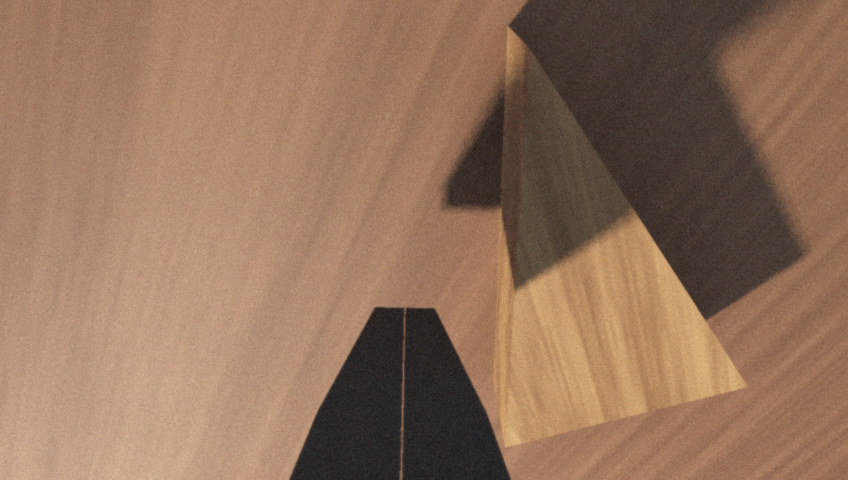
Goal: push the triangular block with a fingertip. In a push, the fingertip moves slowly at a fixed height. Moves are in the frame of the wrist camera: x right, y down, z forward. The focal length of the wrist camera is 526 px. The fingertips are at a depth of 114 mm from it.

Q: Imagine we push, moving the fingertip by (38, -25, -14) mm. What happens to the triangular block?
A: It slides, and turns clockwise by about 30° (seen from above).
